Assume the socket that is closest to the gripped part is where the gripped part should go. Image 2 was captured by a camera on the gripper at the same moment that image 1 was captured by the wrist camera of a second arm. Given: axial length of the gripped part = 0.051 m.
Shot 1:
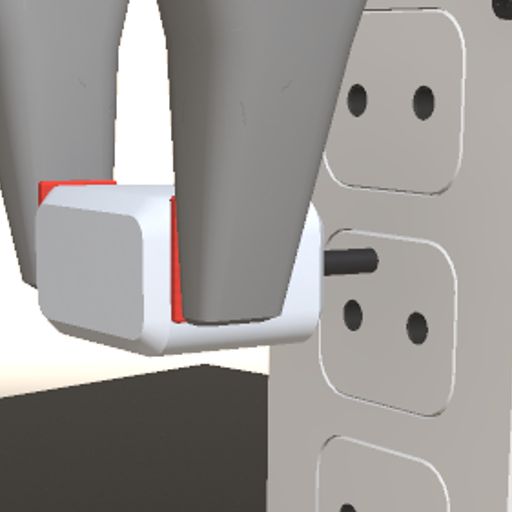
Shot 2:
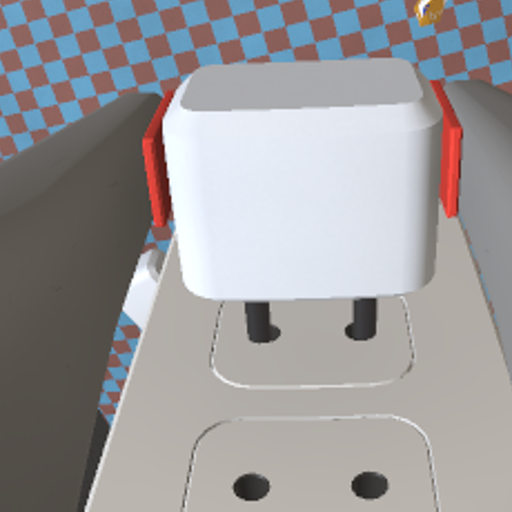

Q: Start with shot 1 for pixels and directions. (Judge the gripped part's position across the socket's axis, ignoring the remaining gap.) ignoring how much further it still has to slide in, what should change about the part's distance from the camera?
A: make it farther
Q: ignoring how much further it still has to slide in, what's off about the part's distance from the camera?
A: it's too close
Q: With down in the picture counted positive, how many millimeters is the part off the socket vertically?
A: -12.6 mm
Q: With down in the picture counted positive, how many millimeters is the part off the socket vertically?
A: -12.6 mm
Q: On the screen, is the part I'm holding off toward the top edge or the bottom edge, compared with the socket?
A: top
